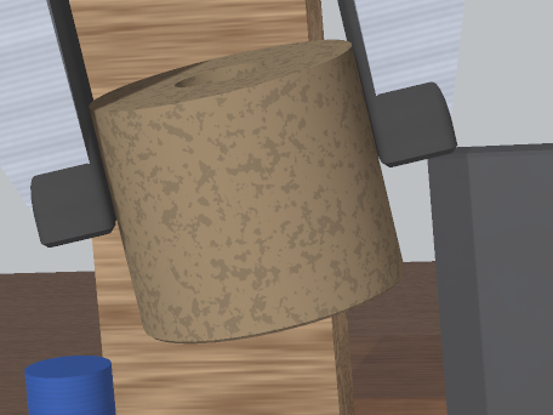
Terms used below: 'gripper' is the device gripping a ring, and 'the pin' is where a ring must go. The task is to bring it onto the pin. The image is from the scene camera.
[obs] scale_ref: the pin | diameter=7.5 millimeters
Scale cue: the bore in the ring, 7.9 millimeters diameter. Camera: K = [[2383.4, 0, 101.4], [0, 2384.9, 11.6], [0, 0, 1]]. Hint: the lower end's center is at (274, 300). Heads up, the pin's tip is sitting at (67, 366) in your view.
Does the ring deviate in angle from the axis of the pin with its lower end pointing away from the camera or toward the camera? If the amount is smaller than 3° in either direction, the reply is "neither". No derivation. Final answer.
neither
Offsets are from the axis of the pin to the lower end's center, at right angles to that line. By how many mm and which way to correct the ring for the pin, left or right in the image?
18 mm left
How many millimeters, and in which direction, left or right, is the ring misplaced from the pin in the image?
18 mm, right
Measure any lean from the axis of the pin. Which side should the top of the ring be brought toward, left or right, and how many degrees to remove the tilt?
Right, 9°
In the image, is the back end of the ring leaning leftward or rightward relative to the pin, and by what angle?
Leftward, 9°
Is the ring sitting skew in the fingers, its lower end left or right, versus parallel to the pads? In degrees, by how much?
0°
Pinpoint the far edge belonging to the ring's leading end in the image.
(266, 272)
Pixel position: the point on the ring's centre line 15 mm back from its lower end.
(233, 133)
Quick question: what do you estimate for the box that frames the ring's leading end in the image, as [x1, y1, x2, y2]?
[144, 259, 404, 344]
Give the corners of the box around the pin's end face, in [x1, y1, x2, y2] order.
[24, 355, 111, 377]
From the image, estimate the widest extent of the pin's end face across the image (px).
87 px
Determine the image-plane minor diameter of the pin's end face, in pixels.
21 px
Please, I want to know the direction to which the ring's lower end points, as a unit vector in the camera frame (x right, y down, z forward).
[0.24, 0.97, 0.10]
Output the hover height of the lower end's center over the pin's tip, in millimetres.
4 mm
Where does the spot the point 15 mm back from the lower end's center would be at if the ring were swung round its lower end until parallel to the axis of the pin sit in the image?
(259, 128)
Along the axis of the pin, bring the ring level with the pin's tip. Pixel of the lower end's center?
(278, 344)
